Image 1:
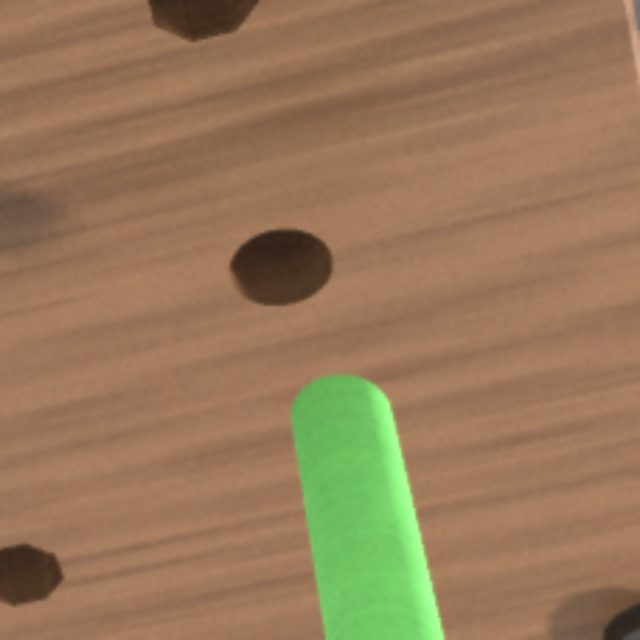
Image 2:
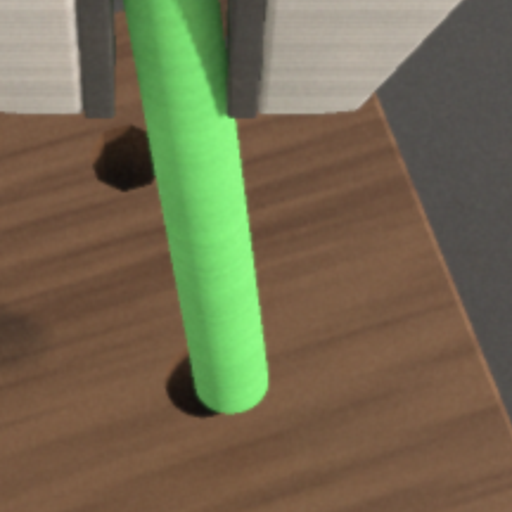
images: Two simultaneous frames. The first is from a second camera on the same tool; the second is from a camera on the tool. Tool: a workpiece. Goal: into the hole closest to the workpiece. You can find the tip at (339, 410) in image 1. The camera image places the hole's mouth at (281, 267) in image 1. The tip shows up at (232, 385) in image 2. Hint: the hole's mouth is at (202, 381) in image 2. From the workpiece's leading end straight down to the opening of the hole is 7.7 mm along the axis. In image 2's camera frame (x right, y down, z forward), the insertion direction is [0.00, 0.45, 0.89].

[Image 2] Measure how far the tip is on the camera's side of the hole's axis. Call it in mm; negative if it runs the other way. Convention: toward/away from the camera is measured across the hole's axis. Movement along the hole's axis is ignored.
2.7
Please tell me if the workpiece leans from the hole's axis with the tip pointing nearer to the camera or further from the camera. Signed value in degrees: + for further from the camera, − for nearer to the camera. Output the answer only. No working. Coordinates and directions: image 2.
-11
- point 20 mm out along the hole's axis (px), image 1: (357, 564)
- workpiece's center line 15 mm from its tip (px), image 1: (377, 603)
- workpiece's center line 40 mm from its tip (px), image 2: (175, 24)
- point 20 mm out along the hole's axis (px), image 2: (206, 284)
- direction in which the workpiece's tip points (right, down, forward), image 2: [0.11, 0.62, 0.78]
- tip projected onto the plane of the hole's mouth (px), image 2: (229, 417)
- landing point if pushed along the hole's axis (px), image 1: (311, 306)
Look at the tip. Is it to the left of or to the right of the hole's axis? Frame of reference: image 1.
right
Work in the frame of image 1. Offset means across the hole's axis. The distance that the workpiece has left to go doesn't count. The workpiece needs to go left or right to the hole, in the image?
Left
